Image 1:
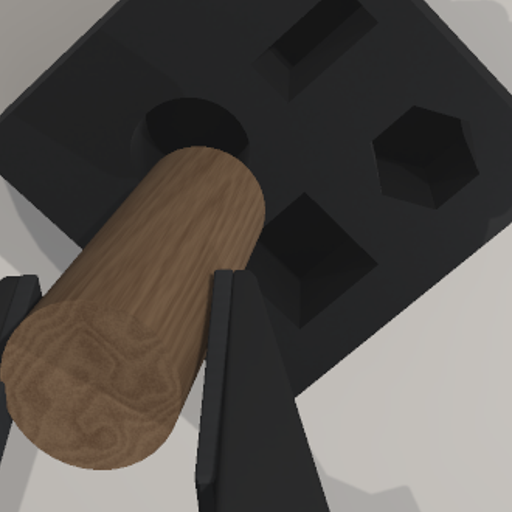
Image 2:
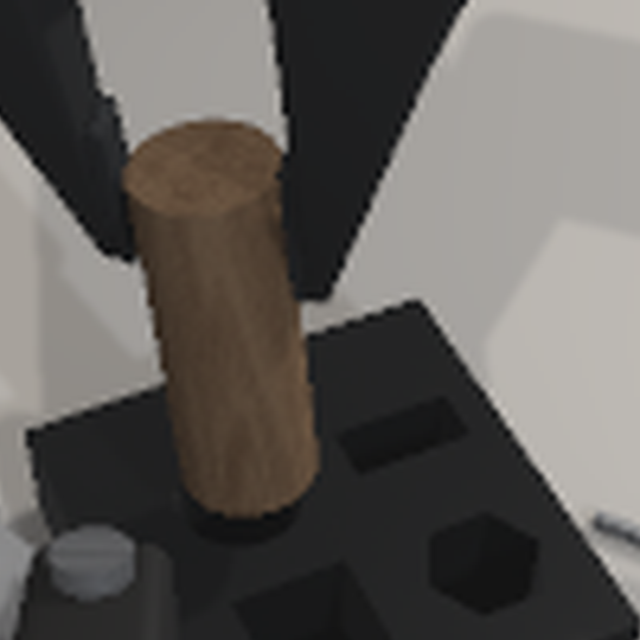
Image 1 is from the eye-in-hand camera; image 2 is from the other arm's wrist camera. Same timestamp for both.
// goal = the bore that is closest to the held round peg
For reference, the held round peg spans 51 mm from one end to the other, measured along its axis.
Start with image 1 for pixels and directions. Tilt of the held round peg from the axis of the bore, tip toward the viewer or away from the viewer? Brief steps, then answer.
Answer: Tip at [202, 207]
50 mm back along its center line: [92, 382]
If it were straight, that would be at [156, 416]
The difference has a component of 16.1 px toward the viewer
At about 8.41 px/mm, that's 16.1 / 8.41 = 1.9 mm
Its tail end leans asin(1.9 / 50) = 2° that way, so its tip points away from the viewer
Final answer: away

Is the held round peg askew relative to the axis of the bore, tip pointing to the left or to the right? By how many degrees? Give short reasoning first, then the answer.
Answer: Tip at [202, 207]
50 mm back along its center line: [92, 382]
If it were straight, that would be at [156, 416]
The difference has a component of 69.9 px to the left
At about 9.83 px/mm, that's 69.9 / 9.83 = 7.1 mm
Its tail end leans asin(7.1 / 50) = 8° that way, so its tip points to the right
Final answer: 8° right

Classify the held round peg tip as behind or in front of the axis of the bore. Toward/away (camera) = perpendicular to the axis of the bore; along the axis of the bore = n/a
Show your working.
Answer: Image 1: tip at [202, 207], bore at [190, 154]
Image 2: tip at [249, 465], bore at [239, 493]
Let g be the gap along the axis, d the offset away from image 1's camera, and s the offset to the right in image 1
s ≈ 3.7 mm
In image 1 it looks 7.1 mm out along the axis: 0.39 g + 0.92 d - 0.03 s = 7.1
In image 2 it looks 3.8 mm out along the axis: 0.6 g - 0.65 d - 0.46 s = 3.8
Solving: g = 12.1 mm, d = 2.7 mm
Final answer: behind
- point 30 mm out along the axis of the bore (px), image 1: [166, 241]
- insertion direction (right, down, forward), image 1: [0.00, -0.29, 0.96]
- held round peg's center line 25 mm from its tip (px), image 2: [228, 331]
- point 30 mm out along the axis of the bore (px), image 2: [236, 357]
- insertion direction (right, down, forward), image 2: [-0.02, 0.59, 0.80]
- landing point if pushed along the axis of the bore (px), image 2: [250, 516]
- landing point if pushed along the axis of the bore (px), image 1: [209, 175]
